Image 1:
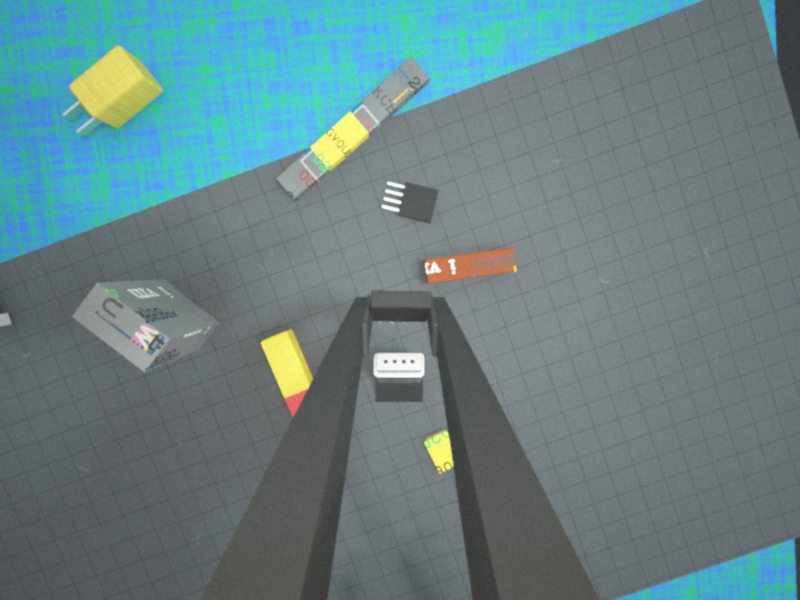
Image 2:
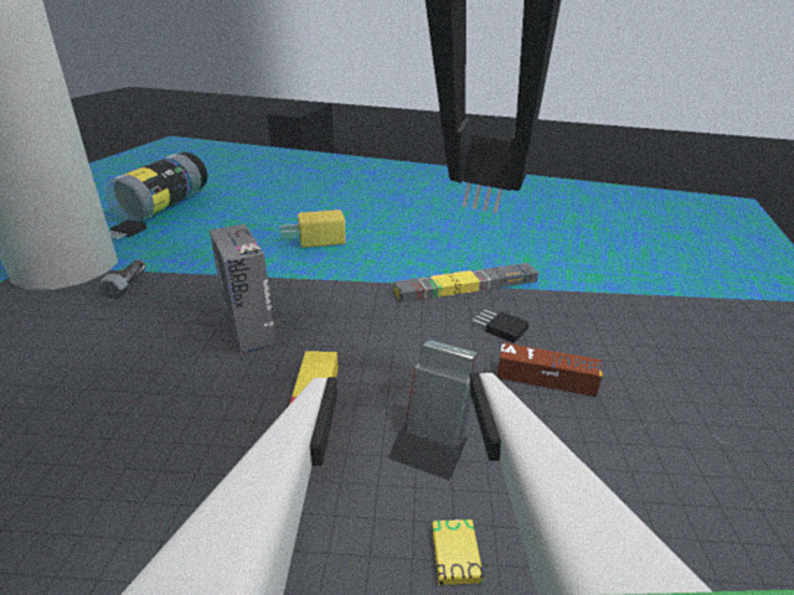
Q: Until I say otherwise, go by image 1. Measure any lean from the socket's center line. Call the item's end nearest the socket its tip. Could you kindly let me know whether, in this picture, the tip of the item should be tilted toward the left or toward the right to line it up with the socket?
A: The tip should be tilted toward the right.

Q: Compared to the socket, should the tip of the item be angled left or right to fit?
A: Right.

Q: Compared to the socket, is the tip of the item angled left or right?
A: Left.

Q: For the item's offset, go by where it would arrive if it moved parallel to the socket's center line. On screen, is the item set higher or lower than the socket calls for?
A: higher

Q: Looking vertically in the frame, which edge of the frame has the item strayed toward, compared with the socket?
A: The top edge

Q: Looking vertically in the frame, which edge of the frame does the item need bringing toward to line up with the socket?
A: The bottom edge
